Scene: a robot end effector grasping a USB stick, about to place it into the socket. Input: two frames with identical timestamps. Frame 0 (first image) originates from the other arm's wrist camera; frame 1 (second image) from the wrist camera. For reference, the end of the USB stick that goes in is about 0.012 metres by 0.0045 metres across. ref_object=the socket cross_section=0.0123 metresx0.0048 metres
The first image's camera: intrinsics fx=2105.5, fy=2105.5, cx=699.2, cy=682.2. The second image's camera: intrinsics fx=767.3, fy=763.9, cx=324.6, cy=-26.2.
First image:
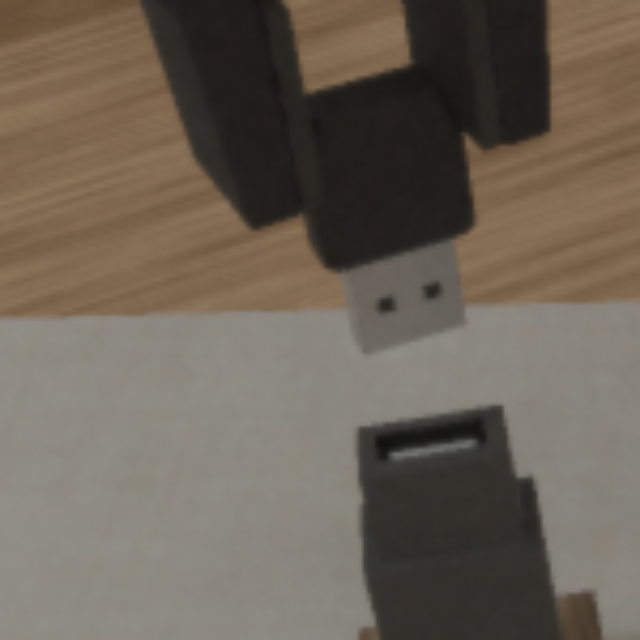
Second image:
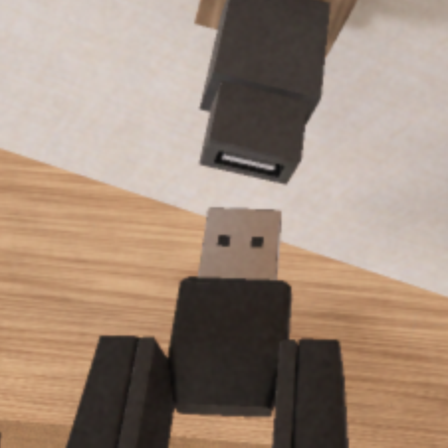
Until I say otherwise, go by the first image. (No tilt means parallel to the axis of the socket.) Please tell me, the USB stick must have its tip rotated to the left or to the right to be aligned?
To the right.

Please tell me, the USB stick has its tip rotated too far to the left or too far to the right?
Too far to the left.

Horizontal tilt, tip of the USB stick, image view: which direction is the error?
Left

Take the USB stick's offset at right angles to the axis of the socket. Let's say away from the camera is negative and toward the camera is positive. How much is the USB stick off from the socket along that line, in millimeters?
-5 mm

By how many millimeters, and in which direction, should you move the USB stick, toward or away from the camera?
5 mm toward the camera

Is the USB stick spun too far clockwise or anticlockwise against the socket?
anticlockwise
